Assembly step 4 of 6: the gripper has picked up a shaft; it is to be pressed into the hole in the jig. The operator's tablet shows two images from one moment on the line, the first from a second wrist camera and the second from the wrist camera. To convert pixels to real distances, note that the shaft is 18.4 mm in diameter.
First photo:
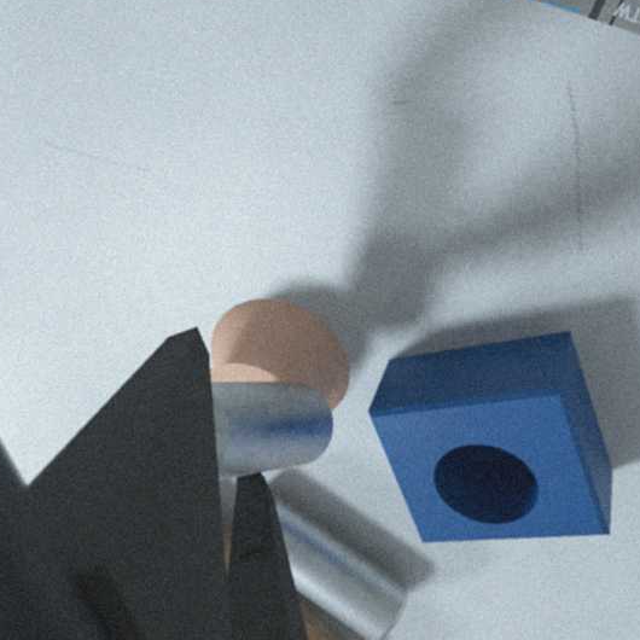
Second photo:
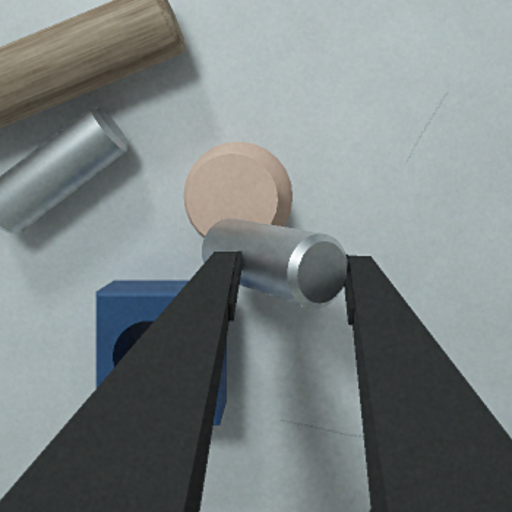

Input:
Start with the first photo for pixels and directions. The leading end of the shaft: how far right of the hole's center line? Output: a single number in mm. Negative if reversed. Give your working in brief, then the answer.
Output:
Leading end at (298, 423), hole at (484, 485)
Gap along the axis ≈ 4.4 mm
Pushed straight in, it lands at (304, 411)
Its miss has a component of 194.5 px left
Scale that way ≈ 4.61 px/mm
Offset = 194.5 / 4.61 = 42.2 mm
Answer: -42.2

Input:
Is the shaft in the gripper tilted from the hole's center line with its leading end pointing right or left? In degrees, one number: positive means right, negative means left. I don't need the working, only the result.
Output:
17

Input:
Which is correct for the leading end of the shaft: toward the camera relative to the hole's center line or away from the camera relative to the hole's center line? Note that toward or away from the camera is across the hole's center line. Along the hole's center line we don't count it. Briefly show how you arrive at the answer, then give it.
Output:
The first photo: leading end at (298, 423), hole at (484, 485)
The second photo: leading end at (226, 248), hole at (148, 356)
Let g be the gap along the axis, d the offset away from the first photo's camera, and s the offset to the right in the first photo
s ≈ -42.2 mm
In the first photo it looks -2.9 mm out along the axis: 0.66 g + 0.74 d + 0.11 s = -2.9
In the second photo it looks -1.3 mm across the axis (right is positive): -1.0 d + 0.06 s = -1.3
Solving: g = 4.0 mm, d = -1.2 mm
Answer: toward

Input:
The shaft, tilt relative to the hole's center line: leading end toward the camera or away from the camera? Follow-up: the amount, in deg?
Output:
30° away
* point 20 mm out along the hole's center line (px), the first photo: (470, 550)
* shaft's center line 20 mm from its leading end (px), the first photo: (255, 426)
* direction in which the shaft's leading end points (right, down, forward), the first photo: [0.51, 0.08, 0.86]
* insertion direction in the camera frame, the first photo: [0.37, -0.49, 0.79]
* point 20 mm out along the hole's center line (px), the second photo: (132, 377)
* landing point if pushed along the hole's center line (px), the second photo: (228, 246)
